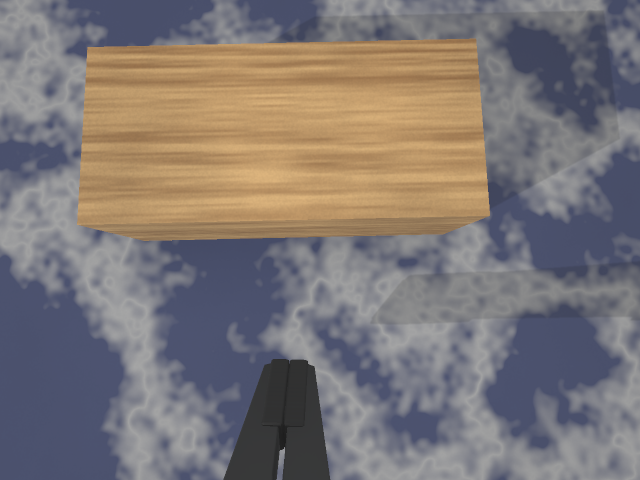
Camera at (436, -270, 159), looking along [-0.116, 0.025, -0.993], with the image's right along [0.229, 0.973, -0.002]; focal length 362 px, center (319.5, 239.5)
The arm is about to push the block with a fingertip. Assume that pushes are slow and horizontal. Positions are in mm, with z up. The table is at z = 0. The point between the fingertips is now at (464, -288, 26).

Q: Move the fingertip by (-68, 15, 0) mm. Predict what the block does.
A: It slides along with almost no turn.

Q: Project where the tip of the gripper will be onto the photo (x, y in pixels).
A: (288, 181)

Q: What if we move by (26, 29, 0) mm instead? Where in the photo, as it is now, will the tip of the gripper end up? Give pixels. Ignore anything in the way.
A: (387, 428)
